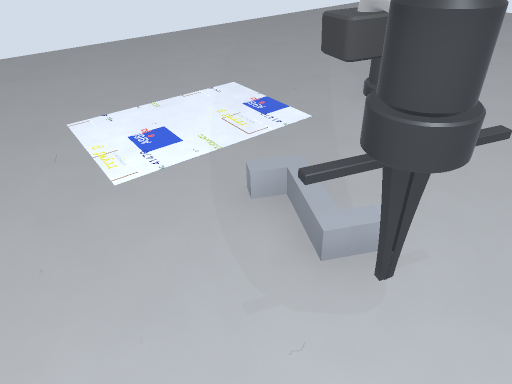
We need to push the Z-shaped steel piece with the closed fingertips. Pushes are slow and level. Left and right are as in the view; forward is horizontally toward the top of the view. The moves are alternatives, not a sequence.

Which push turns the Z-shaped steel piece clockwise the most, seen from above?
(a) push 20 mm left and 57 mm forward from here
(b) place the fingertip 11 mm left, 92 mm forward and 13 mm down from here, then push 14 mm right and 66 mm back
(b)

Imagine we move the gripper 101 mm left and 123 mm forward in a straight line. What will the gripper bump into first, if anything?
The Z-shaped steel piece

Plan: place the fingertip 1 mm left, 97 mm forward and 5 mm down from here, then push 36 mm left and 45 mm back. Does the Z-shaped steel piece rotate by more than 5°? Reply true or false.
true

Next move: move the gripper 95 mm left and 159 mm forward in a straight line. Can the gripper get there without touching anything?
No.

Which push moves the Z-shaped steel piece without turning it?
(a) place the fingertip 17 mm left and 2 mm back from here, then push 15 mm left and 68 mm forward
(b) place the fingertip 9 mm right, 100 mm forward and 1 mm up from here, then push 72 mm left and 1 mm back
(a)

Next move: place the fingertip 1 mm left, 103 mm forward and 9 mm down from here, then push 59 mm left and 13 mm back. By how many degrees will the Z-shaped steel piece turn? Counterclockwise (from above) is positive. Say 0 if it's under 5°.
-27
